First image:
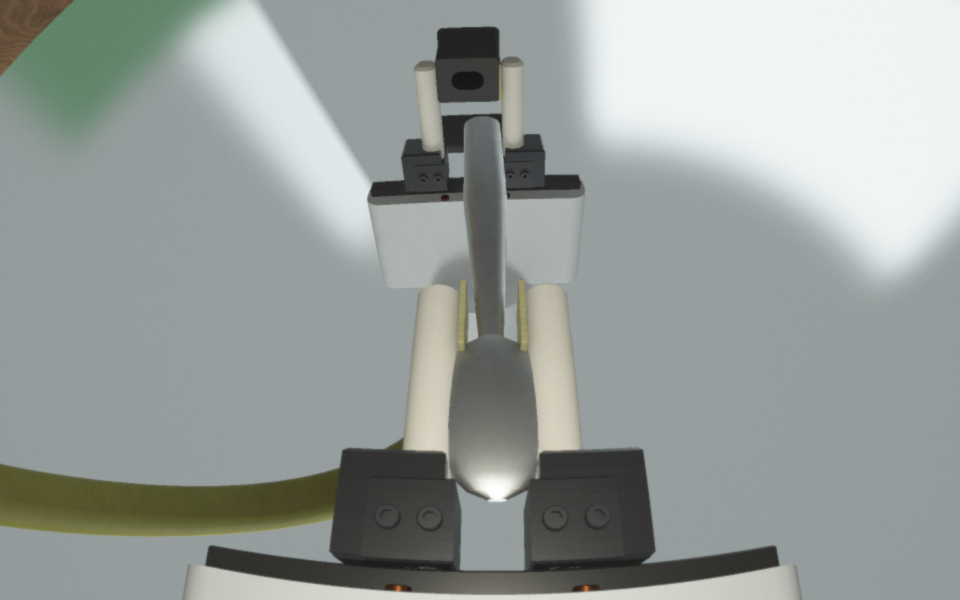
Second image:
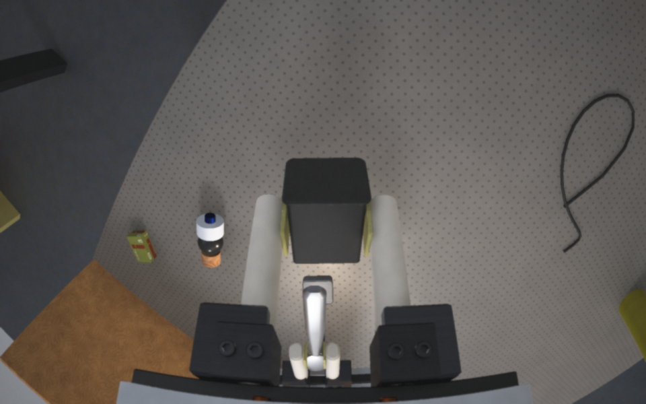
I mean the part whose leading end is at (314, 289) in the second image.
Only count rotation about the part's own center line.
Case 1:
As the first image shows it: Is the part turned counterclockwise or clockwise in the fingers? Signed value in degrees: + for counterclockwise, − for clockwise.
0.0
